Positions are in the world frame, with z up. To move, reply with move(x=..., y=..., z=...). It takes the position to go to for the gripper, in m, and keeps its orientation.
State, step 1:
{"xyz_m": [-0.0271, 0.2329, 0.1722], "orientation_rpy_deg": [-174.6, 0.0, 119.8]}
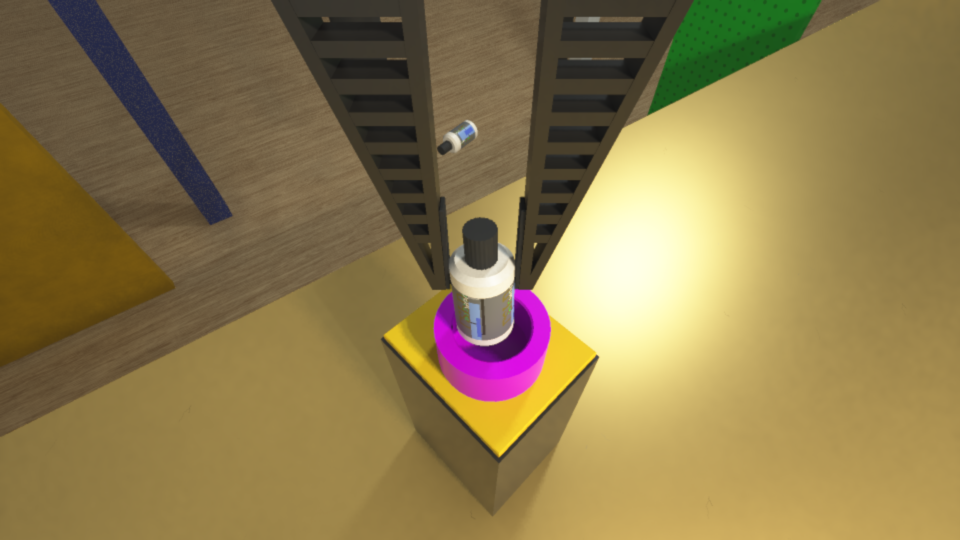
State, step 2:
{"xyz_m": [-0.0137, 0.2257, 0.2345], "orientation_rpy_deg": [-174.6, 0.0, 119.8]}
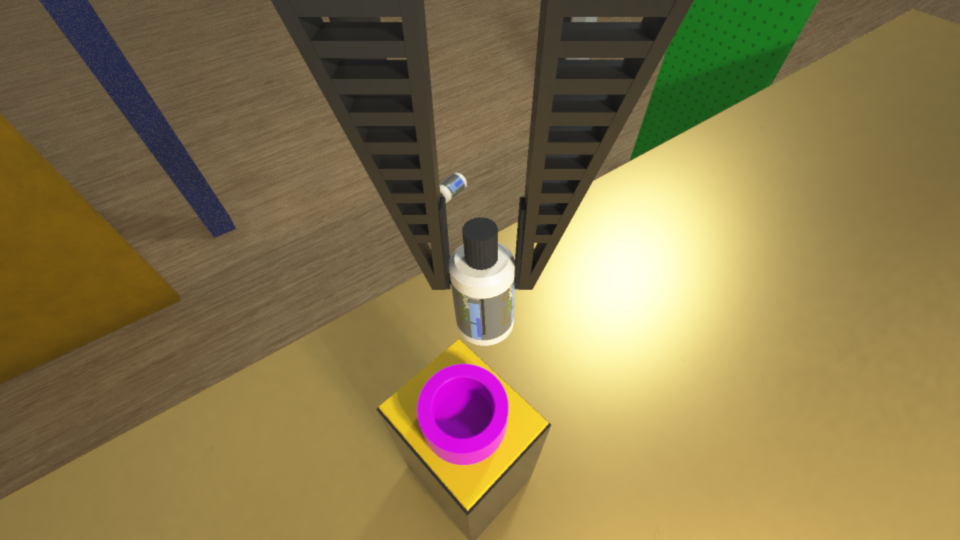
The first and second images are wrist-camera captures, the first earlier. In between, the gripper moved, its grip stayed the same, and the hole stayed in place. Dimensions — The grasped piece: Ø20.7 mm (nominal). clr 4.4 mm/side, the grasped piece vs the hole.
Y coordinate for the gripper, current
0.2257

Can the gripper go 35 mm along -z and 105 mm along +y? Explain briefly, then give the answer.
Now at [-0.0137, 0.2257, 0.2345]
Move by [0.0000, 0.1050, -0.0350]
x: -0.0137 + 0.0000 = -0.0137
y: 0.2257 + 0.1050 = 0.3307
z: 0.2345 - 0.0350 = 0.1995
=> move(x=-0.0137, y=0.3307, z=0.1995)

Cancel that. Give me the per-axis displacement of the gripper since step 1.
[0.0134, -0.0072, 0.0623]
